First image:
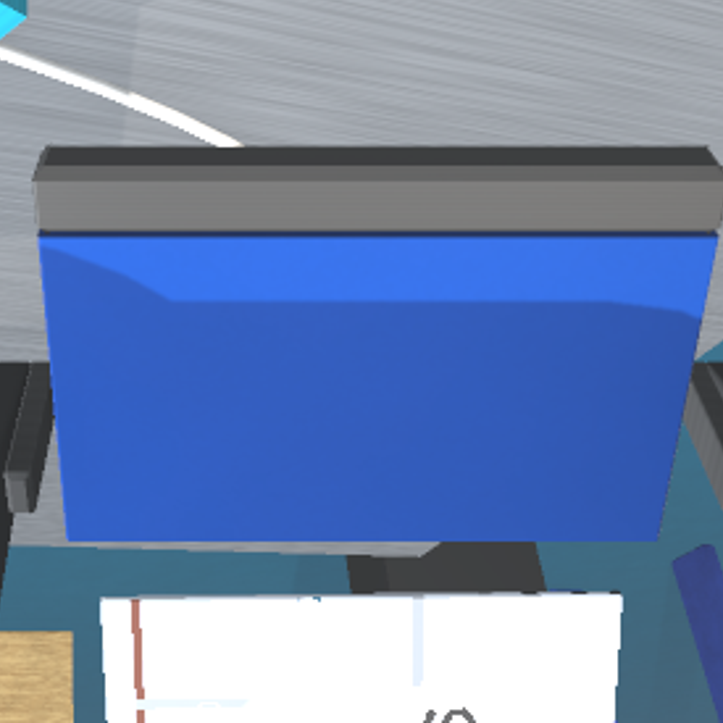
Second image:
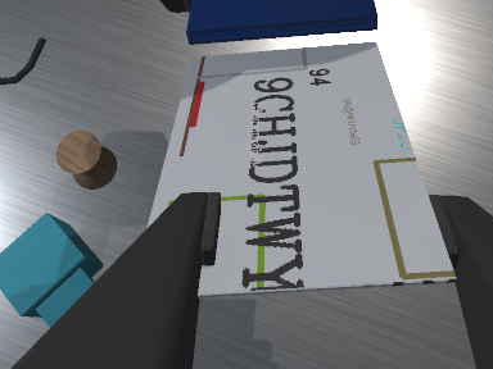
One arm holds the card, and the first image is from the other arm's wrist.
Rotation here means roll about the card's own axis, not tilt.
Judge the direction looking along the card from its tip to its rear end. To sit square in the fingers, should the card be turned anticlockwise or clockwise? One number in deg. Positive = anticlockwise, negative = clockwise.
6
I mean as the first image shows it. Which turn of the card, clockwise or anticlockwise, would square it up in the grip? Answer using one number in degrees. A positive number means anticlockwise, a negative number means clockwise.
6
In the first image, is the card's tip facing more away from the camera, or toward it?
toward
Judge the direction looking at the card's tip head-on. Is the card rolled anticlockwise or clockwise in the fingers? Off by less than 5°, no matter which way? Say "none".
clockwise
